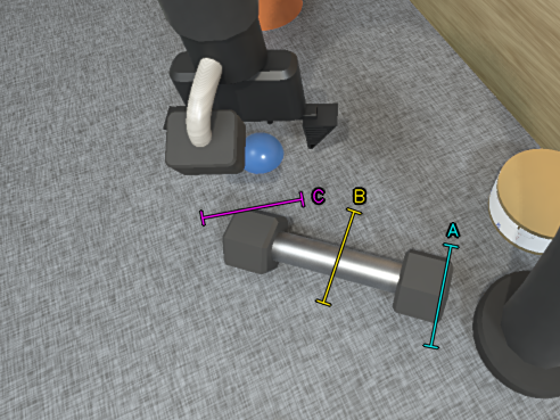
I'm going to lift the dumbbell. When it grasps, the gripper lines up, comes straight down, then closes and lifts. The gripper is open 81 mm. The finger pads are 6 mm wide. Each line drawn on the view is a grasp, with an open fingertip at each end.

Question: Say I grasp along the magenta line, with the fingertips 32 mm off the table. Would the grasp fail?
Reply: Yes
